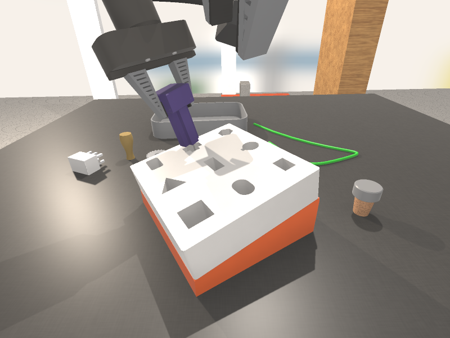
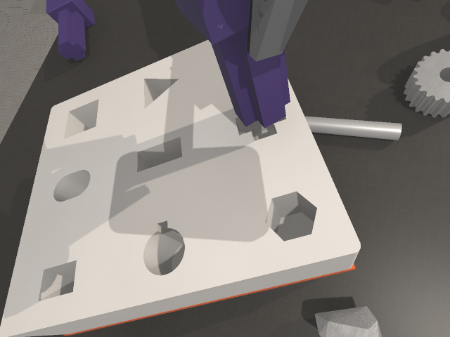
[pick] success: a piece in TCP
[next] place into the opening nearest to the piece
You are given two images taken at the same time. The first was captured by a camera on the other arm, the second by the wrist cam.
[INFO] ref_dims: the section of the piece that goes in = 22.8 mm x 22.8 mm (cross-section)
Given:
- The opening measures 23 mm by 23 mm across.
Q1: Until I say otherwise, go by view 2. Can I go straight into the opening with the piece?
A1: No. Tilt the piece's tail end 3 deg to the left and 5 deg toward the viewer, pivoting on its tip. Roll it 17 deg clockwise, as seen from its tail end. Move the piece 2.7 mm to the left. Then guide it straight in.
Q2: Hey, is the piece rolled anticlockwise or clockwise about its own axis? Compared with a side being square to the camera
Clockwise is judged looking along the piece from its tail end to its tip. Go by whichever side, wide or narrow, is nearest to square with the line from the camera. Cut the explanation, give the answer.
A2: Anticlockwise
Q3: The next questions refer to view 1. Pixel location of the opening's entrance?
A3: (192, 146)
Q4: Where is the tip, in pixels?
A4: (189, 141)
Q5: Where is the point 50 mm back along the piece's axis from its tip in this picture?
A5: (174, 103)
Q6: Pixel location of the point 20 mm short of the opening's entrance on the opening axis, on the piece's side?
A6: (188, 132)
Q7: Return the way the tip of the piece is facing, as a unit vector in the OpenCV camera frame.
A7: [0.27, 0.80, 0.54]
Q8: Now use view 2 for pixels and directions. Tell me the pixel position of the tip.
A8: (262, 107)
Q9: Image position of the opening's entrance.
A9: (259, 118)
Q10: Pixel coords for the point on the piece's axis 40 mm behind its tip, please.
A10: (242, 23)
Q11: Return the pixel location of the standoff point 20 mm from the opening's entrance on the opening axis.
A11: (249, 89)
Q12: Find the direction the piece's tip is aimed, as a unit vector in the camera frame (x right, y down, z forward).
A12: [0.28, 0.54, 0.79]
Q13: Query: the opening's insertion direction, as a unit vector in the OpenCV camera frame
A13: [0.32, 0.46, 0.83]
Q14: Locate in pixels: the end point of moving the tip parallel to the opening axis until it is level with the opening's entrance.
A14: (265, 116)
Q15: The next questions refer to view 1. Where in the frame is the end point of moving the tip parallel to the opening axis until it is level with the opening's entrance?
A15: (191, 146)
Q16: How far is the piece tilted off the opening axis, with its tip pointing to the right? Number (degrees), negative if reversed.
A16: 5
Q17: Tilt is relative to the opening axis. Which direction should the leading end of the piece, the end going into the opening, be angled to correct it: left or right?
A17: left
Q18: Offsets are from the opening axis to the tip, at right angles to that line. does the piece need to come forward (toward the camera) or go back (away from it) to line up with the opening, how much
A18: forward, 2.5 mm
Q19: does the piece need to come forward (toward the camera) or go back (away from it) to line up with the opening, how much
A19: forward, 2.5 mm
